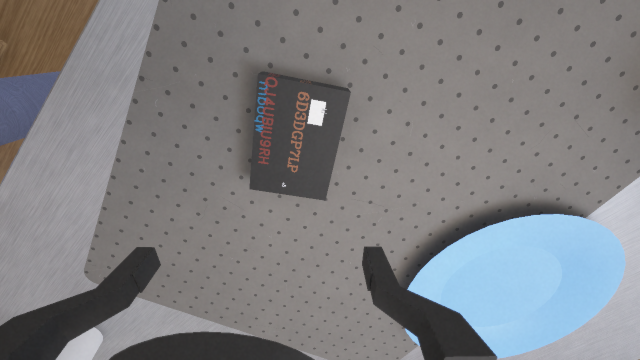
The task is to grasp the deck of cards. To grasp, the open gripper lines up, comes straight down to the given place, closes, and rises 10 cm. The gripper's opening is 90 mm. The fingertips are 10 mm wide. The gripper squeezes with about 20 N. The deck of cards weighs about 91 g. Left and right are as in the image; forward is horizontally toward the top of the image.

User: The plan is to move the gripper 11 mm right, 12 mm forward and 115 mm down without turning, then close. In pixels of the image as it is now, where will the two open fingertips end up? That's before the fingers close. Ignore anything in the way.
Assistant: (243, 141) and (354, 142)

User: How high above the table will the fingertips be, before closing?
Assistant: 10 mm

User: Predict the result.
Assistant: It's held firmly, and lifts cleanly.
